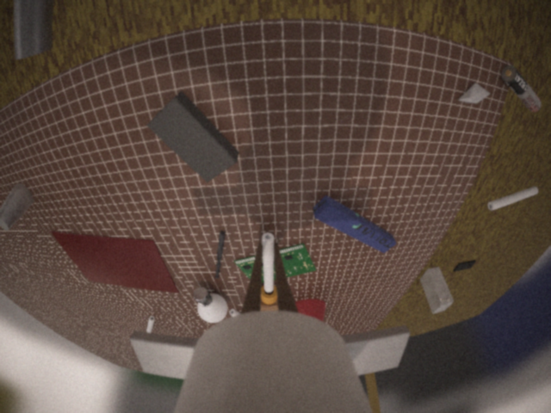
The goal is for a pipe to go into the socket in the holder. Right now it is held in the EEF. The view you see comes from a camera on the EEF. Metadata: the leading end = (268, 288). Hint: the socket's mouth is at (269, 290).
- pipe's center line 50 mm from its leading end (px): (268, 262)
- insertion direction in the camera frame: [-0.01, 0.73, 0.68]
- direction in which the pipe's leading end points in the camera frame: [-0.01, 0.73, 0.68]
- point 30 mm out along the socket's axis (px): (268, 276)
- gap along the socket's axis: 5 mm
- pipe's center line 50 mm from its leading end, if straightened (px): (268, 262)
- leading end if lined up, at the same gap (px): (268, 288)
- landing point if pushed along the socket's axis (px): (268, 290)

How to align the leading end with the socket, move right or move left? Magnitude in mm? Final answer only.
0 mm

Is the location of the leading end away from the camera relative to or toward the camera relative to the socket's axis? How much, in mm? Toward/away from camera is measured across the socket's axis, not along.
0 mm

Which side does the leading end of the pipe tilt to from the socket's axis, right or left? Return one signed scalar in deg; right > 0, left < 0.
0
